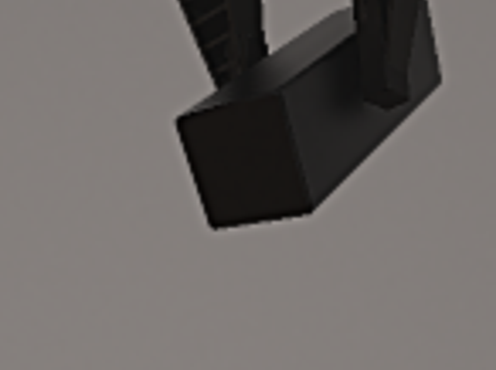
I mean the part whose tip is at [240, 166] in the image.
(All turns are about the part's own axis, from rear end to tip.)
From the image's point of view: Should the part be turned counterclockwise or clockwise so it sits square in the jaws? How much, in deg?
Counterclockwise, 10 degrees

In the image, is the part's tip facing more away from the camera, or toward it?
Toward
